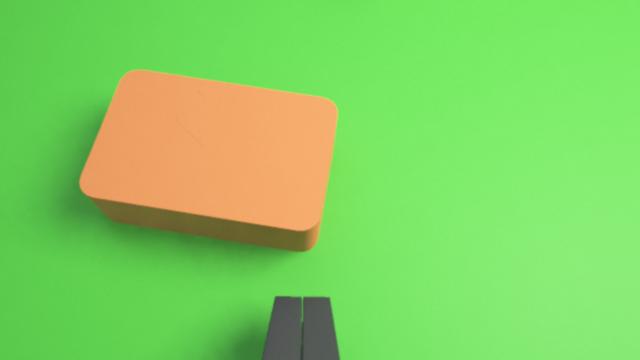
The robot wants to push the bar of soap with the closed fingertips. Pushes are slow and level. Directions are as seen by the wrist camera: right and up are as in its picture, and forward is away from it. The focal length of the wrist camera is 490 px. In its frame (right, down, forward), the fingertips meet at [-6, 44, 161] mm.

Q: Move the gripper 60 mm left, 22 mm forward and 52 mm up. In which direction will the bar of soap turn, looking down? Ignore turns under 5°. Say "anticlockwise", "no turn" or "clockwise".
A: clockwise

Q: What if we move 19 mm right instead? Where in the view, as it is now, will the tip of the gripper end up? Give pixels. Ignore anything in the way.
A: [361, 313]
